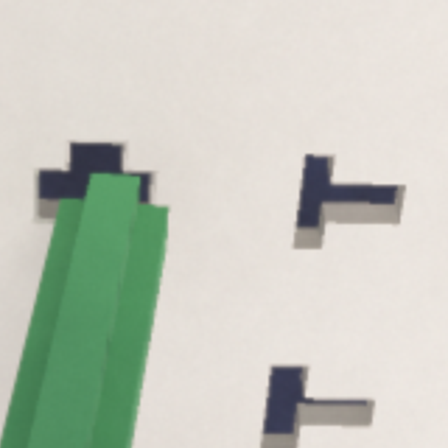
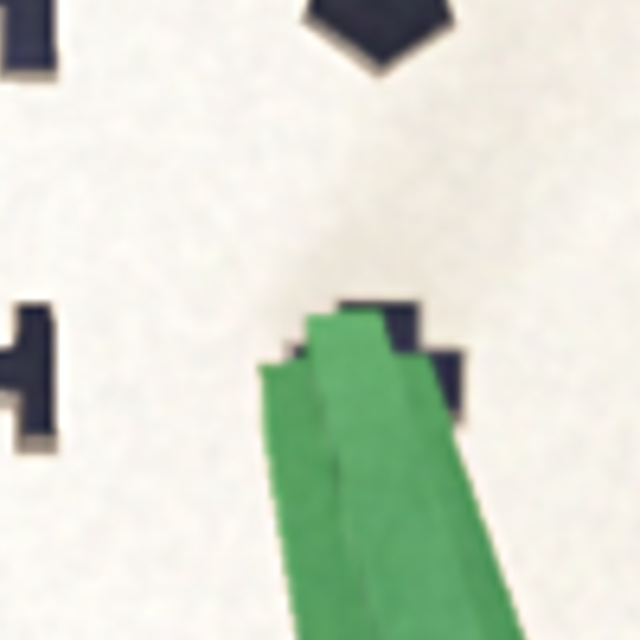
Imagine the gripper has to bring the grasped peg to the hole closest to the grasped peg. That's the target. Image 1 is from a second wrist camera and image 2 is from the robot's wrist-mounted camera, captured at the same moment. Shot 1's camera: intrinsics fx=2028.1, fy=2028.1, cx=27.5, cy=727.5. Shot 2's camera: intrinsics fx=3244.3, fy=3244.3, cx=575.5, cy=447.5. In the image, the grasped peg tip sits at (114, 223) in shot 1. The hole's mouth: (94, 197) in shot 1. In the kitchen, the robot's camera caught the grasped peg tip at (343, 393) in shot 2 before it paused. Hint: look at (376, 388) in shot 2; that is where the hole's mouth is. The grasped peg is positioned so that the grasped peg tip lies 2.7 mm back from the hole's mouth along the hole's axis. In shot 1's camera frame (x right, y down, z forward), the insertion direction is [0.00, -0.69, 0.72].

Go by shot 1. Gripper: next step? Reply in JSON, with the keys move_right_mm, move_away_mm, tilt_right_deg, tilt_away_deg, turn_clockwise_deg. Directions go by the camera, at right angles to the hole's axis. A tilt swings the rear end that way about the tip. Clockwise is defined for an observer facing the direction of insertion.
{"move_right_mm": -1.4, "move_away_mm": -0.7, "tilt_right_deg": 8, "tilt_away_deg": -1, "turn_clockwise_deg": 1}
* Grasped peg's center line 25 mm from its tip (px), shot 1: (71, 424)
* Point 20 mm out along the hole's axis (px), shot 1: (100, 345)
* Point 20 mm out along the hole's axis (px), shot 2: (350, 535)
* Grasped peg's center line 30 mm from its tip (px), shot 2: (400, 618)
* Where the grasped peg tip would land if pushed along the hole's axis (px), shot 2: (347, 375)
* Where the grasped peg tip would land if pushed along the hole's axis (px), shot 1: (113, 204)
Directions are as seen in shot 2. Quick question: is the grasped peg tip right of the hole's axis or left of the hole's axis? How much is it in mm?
Left, 1.5 mm
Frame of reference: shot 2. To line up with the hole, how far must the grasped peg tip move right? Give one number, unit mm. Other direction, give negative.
+1.5
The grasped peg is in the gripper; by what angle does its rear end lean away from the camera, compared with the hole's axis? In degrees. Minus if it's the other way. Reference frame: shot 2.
-3
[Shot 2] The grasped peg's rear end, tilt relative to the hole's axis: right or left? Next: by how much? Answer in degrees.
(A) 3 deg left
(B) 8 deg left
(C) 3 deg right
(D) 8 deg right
D
